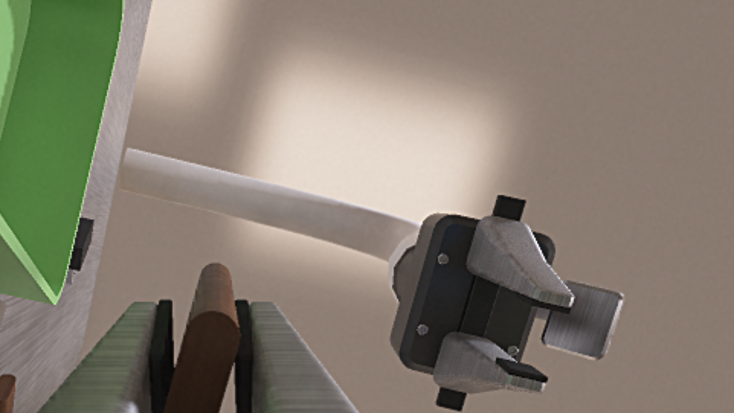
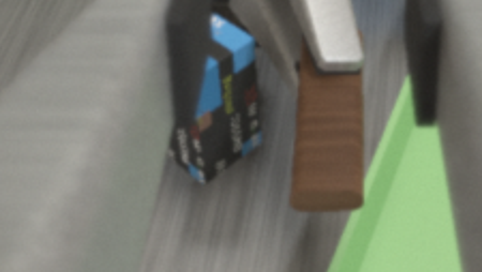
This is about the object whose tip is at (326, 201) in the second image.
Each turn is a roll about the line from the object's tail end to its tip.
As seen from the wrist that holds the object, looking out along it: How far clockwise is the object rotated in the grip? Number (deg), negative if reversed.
+16

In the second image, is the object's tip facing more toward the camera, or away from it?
Toward

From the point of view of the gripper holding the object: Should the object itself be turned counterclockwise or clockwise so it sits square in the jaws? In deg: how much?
16° counterclockwise
